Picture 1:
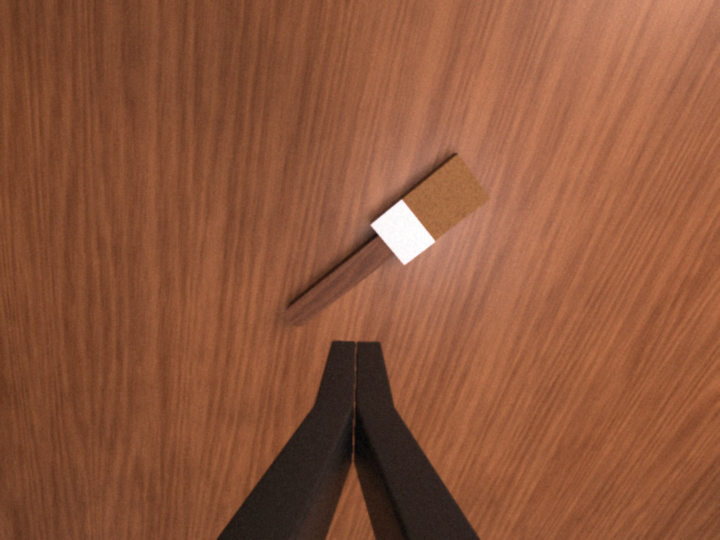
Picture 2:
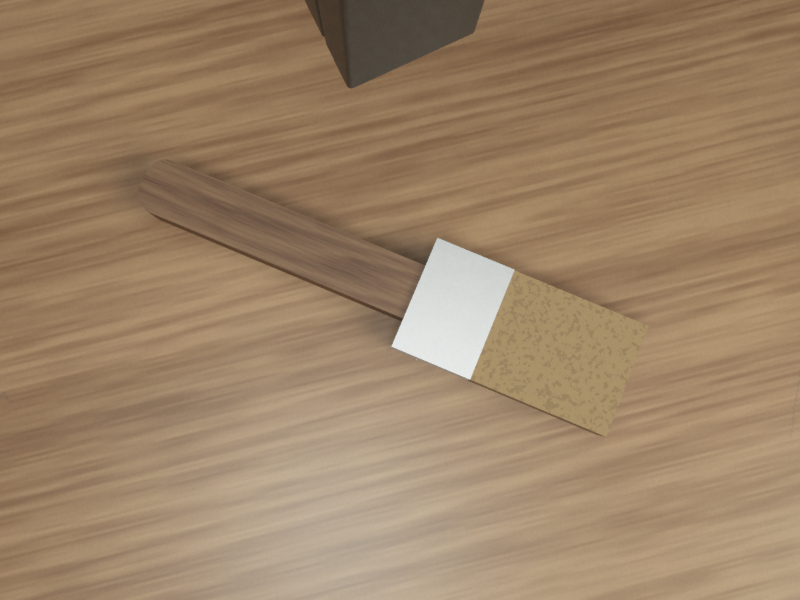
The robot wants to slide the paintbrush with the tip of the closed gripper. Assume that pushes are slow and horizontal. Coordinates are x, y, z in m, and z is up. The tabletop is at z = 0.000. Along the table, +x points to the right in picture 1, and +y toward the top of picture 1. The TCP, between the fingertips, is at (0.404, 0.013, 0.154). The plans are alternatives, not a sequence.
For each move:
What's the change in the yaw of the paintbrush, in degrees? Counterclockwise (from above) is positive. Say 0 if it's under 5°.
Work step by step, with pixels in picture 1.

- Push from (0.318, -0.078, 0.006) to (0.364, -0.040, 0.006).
Center of mass: (388, 241)
Path: (250, 350) to (305, 306)
The line of the push goes through the center of mass.
That leaves almost no lever to turn it.
Answer: 0

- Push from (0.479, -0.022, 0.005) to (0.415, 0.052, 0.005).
Center of mass: (388, 241)
Path: (460, 284) to (375, 181)
Looking along the push, its line passes 0.019 m right of the center of mass.
Pushing on the right turns it counterclockwise.
Answer: 42

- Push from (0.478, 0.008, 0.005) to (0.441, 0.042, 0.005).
Center of mass: (388, 241)
Path: (463, 244) to (414, 196)
Looking along the push, its line passes 0.034 m right of the center of mass.
Pushing on the right turns it counterclockwise.
Answer: 26

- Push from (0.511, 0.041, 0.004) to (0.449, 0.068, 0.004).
Center of mass: (388, 241)
Path: (516, 198) to (427, 156)
Looking along the push, its line passes 0.062 m right of the center of mass.
Pushing on the right turns it counterclockwise.
Answer: 26

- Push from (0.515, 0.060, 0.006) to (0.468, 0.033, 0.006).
Center of mass: (388, 241)
Path: (528, 169) to (453, 209)
Looking along the push, its line passes 0.002 m left of the center of mass.
That leaves almost no lever to turn it.
Answer: 0

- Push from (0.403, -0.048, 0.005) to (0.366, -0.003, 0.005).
Center of mass: (388, 241)
Path: (357, 315) to (305, 260)
Looking along the push, its line passes 0.055 m left of the center of mass.
Pushing on the left turns it clockwise.
Answer: -28

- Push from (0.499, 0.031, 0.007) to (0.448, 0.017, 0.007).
Center of mass: (388, 241)
Path: (498, 213) to (421, 233)
The line of the push goes through the center of mass.
The fingertip meets that side 65° from head-on, so it slides along it, and the force ends up right of the center of mass.
That turns it counterclockwise.
Answer: 14

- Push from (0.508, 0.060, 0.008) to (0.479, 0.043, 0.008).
Center of mass: (388, 241)
Path: (519, 169) to (471, 196)
The line of the push goes through the center of mass.
That leaves almost no lever to turn it.
Answer: 0
